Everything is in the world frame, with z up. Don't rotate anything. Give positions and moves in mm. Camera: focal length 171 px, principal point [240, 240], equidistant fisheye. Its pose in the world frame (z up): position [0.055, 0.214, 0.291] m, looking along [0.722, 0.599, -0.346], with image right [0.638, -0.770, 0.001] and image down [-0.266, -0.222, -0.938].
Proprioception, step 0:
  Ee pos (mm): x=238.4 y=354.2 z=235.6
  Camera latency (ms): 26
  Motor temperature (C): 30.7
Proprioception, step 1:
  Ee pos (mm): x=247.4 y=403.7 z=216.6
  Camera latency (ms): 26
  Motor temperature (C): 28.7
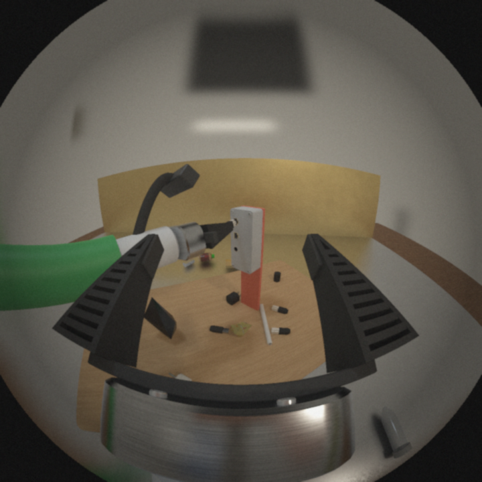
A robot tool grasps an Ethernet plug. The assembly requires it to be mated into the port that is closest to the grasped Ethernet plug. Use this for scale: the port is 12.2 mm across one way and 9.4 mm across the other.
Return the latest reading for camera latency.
26 ms

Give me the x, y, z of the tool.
x=247.4 y=403.7 z=216.6

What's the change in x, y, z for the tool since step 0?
x=9.0 y=49.5 z=-19.0
